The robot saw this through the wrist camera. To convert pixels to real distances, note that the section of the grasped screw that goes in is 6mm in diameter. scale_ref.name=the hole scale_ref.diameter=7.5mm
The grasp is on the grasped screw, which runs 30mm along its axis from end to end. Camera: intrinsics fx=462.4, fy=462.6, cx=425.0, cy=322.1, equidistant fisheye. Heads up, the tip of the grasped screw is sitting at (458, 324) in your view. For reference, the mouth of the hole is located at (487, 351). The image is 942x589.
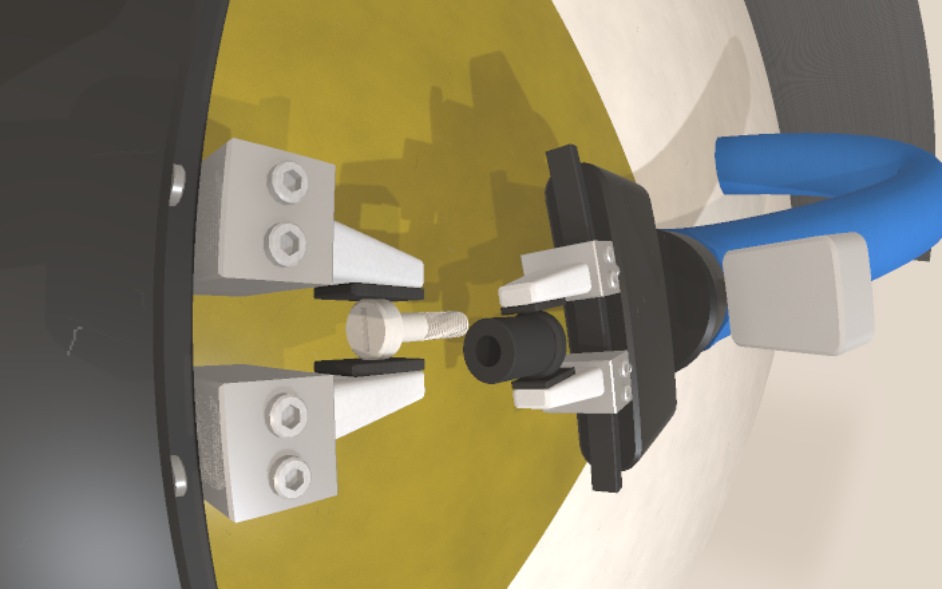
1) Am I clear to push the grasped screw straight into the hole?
No. Swing the grasped screw's back end 6 deg away from the camera, pivoting on its tip. Move the grasped screw 7.0 mm down in the image and 3.2 mm towards the camera. Then push it straight in.
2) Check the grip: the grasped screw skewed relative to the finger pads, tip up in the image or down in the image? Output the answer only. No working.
up
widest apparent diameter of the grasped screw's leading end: 25 px
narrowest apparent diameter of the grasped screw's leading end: 21 px
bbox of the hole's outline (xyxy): [475, 335, 500, 367]
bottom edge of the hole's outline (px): (489, 367)
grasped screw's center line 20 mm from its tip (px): (401, 327)
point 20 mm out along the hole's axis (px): (429, 359)
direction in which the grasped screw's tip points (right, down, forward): [0.62, -0.03, 0.79]
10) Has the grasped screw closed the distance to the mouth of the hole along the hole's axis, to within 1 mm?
no
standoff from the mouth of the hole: 6.0 mm
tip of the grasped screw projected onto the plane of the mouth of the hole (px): (474, 323)
